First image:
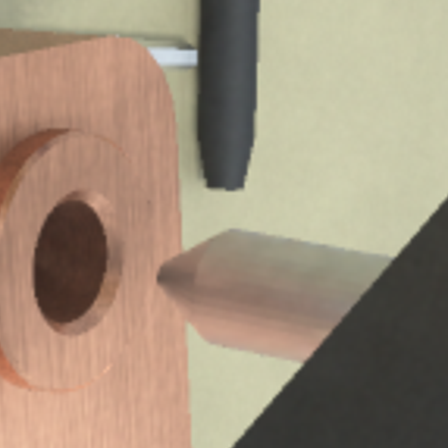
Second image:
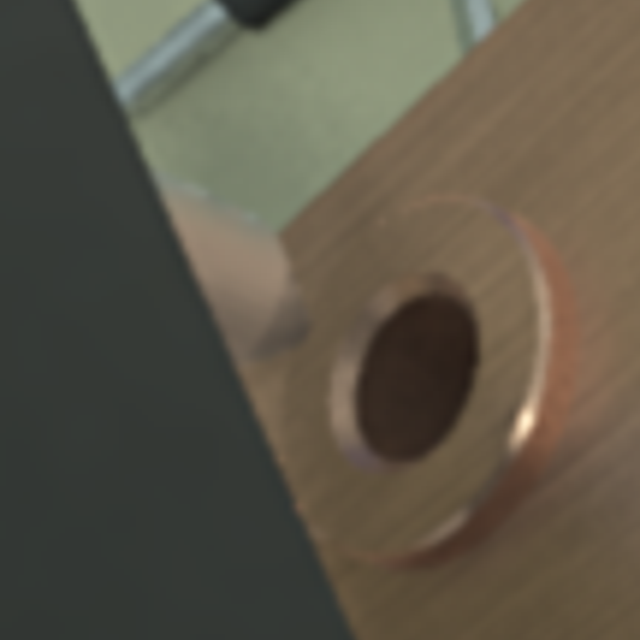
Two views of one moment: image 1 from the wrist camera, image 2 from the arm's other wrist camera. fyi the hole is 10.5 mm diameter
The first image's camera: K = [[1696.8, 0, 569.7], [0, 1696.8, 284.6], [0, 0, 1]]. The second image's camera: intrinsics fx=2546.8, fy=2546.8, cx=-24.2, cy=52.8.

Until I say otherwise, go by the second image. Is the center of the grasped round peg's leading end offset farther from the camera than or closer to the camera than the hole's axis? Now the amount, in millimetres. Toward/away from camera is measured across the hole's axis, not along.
Closer, 0.2 mm

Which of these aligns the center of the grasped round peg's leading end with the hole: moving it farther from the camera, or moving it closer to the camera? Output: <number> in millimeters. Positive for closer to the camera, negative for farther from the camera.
-0.2

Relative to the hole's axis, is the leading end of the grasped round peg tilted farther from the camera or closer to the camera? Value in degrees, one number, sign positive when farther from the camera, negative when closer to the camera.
3
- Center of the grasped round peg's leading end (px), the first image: [166, 275]
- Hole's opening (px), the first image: [79, 263]
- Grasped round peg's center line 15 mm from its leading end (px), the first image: [326, 306]
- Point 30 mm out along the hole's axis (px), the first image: [403, 304]
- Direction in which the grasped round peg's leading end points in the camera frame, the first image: [-0.93, -0.17, 0.34]
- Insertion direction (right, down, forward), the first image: [-0.94, -0.11, 0.33]
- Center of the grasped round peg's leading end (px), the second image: [294, 329]
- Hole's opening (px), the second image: [403, 372]
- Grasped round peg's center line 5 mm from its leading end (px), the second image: [231, 300]
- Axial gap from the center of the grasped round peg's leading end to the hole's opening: 8.6 mm
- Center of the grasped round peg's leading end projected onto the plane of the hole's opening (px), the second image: [404, 374]
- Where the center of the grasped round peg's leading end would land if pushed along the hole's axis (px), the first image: [78, 264]
